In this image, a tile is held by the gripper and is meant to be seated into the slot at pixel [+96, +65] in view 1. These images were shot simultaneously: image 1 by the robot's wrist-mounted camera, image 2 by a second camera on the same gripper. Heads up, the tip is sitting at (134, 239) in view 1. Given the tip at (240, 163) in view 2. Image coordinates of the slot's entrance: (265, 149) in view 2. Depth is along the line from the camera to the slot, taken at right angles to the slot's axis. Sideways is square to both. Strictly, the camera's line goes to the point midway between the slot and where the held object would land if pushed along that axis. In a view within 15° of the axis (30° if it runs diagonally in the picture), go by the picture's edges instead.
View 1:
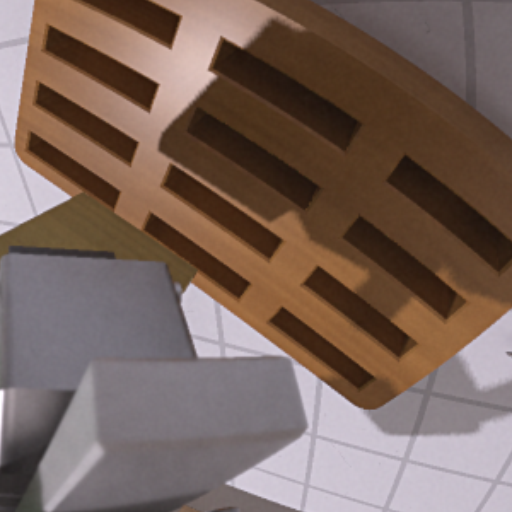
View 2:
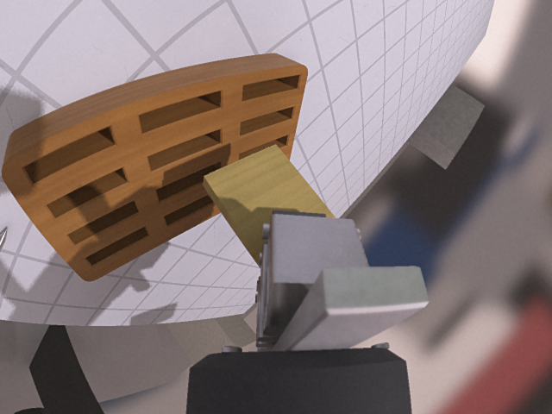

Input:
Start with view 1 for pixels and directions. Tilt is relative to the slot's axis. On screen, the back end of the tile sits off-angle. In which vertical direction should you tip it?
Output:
Down

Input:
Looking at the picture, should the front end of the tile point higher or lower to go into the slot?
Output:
higher

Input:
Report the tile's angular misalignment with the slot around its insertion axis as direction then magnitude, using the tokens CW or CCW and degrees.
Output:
CCW 2

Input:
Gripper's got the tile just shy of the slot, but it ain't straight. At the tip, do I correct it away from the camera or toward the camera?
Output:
Toward

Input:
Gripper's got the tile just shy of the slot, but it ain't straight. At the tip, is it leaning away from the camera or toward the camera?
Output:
Away

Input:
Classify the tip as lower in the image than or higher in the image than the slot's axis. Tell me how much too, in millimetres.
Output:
Lower, 41.7 mm

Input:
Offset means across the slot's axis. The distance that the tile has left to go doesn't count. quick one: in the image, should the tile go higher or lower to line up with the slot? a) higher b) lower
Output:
a
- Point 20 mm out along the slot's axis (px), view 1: (50, 91)
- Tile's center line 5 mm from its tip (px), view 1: (125, 247)
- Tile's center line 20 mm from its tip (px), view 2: (269, 201)
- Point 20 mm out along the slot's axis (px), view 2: (288, 168)
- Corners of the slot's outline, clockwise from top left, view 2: (239, 154), (288, 135), (286, 146), (239, 166)
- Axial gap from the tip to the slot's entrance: 24.0 mm
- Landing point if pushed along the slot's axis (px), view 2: (211, 135)
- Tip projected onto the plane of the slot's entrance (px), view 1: (179, 193)
